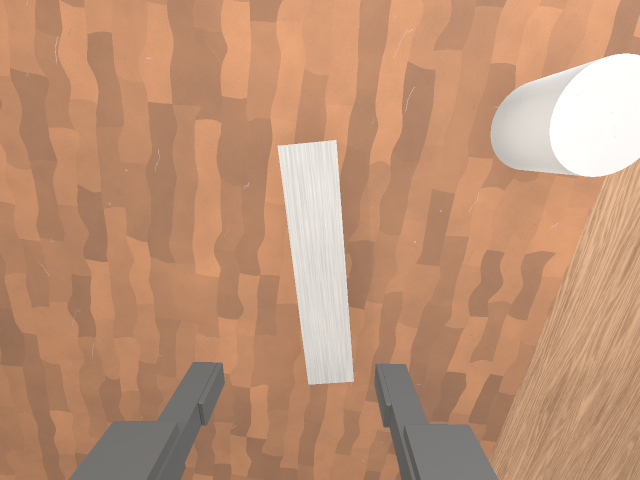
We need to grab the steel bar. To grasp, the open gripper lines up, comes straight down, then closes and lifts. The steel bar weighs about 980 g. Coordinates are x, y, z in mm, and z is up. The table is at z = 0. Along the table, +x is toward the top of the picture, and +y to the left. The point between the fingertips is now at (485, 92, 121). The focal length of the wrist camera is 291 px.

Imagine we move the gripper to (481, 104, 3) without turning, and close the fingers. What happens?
A finger hits the steel bar on the way in.
